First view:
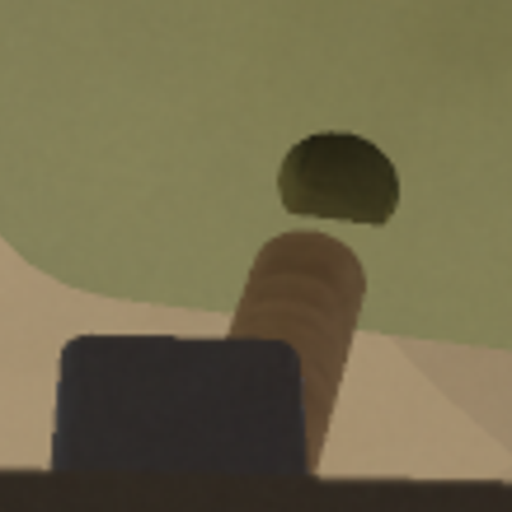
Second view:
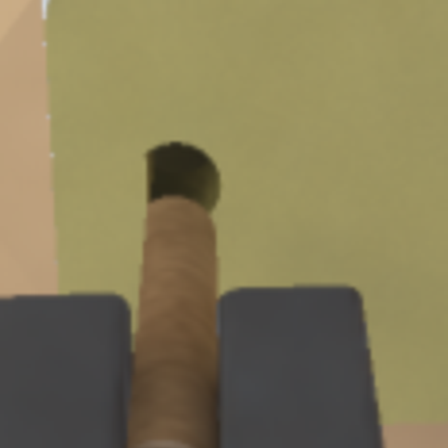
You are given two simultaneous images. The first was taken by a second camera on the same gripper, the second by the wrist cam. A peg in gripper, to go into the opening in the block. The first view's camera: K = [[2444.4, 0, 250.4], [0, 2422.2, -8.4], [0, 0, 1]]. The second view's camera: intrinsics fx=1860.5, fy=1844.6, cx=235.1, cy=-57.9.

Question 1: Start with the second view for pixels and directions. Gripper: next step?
It's lined up and straight, so guide it straight in.
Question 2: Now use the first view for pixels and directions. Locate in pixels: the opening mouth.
(338, 186)
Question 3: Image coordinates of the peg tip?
(309, 278)
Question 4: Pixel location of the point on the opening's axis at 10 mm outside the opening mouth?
(315, 259)
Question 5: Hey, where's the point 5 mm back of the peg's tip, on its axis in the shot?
(296, 319)
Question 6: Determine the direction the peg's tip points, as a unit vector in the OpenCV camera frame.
[0.18, -0.38, 0.91]
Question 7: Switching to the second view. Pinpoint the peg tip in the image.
(173, 236)
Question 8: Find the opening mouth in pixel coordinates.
(175, 185)
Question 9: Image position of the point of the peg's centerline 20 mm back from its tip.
(168, 337)
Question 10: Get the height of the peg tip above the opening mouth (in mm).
12
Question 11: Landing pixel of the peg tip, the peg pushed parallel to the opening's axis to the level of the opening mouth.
(175, 185)
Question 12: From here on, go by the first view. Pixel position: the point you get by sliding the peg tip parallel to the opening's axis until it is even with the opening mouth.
(338, 186)
